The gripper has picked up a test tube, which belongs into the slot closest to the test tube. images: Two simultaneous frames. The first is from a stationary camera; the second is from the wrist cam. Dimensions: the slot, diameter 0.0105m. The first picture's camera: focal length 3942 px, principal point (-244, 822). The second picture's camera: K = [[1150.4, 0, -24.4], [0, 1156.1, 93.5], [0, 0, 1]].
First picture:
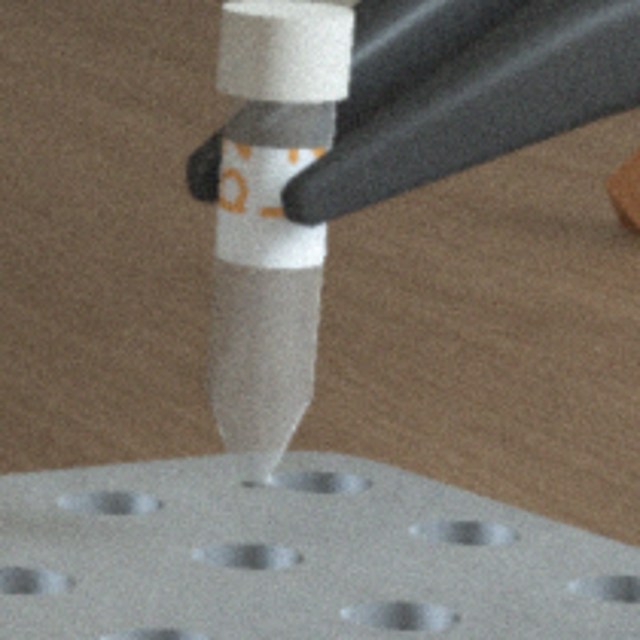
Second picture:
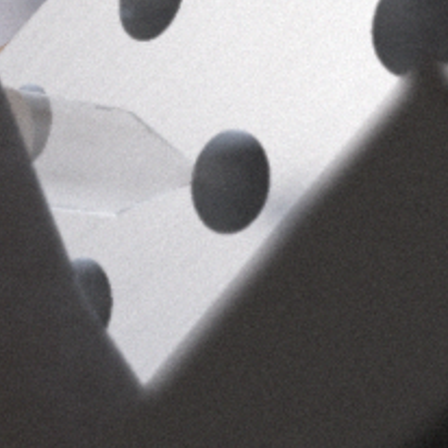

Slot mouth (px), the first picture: (247, 556)
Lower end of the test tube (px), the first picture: (251, 484)
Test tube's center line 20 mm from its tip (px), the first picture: (268, 272)
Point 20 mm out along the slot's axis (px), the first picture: (258, 344)
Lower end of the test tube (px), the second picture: (186, 172)
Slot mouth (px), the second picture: (229, 181)
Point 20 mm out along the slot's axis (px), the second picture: (72, 151)
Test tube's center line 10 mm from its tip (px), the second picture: (104, 160)
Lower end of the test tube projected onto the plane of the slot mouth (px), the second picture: (235, 181)
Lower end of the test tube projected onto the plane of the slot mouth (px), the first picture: (248, 554)
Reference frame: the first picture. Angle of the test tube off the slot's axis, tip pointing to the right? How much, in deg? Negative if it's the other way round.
-1
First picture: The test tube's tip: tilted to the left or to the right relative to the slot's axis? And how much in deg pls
1 degree left
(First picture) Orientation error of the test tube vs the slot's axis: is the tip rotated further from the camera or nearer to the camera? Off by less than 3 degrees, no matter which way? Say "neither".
neither
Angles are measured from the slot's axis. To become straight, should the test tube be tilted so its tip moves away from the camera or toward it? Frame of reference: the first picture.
It should be tilted so its tip moves toward the camera.
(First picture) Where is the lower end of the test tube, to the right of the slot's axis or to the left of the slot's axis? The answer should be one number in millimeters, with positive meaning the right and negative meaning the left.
0.0
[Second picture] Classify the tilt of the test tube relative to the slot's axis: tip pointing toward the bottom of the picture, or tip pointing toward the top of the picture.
Up
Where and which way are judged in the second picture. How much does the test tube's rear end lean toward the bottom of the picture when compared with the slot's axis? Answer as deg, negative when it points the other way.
2
